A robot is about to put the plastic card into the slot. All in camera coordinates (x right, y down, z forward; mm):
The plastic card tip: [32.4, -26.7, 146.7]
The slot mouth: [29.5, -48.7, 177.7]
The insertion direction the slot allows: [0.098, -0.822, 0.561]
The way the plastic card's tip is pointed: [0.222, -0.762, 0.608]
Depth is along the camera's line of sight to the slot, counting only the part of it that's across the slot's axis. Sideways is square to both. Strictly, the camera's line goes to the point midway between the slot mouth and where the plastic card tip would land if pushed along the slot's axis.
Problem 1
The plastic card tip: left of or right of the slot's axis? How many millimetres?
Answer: Right, 8.5 mm
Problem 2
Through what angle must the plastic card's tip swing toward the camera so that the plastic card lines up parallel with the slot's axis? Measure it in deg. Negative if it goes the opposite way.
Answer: 5
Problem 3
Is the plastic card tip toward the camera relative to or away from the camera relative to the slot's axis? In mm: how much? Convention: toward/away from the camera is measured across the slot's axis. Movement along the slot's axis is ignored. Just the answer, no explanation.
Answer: Toward, 12.0 mm
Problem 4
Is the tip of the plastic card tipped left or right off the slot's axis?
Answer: Right
